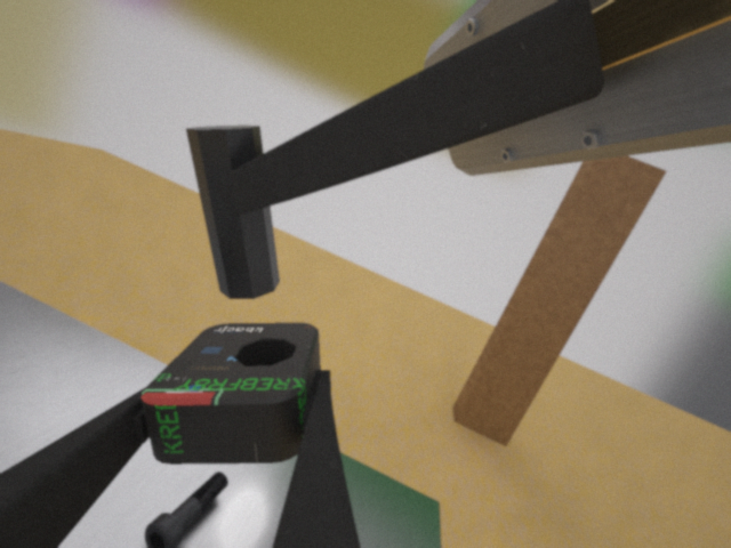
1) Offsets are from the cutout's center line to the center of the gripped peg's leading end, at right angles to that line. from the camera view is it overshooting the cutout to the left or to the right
to the left

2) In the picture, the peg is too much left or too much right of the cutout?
Too much left

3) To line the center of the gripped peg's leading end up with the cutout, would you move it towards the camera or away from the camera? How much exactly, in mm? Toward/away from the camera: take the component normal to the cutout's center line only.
away, 3.2 mm

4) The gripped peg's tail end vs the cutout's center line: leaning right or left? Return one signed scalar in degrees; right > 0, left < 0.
-3

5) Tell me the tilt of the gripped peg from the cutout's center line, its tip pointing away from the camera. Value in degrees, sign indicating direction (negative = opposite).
9

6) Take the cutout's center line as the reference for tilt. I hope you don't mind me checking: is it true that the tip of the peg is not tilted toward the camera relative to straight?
Yes

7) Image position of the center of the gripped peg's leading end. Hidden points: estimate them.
(250, 286)

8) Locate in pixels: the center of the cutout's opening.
(266, 351)

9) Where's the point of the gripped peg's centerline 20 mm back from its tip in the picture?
(238, 215)

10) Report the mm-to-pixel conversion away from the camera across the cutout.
1.5

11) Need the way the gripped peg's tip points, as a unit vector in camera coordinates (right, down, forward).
[0.01, 0.90, 0.43]

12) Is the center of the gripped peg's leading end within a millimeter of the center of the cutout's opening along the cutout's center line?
no

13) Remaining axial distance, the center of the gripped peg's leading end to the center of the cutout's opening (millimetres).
21.9 mm

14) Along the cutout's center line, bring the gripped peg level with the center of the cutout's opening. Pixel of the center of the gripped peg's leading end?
(258, 357)

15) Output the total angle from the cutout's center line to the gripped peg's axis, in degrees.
9 degrees
